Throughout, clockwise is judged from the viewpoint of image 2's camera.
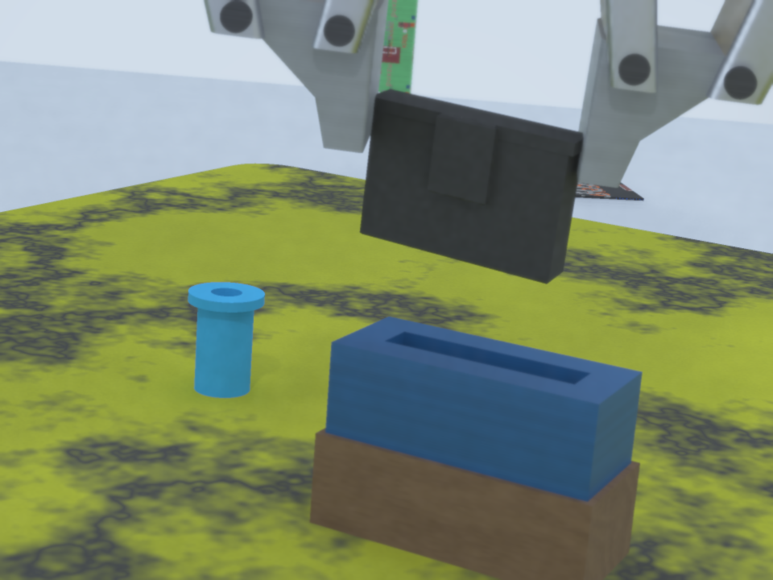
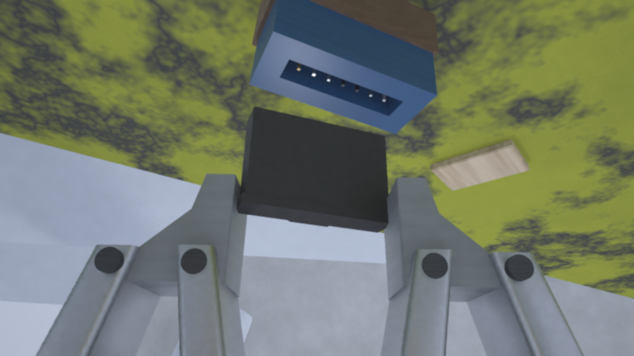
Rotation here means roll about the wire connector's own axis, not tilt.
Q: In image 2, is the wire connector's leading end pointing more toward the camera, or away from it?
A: away
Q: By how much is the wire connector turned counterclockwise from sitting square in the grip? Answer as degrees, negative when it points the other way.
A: -21.1
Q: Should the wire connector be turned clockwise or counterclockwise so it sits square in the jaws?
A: counterclockwise
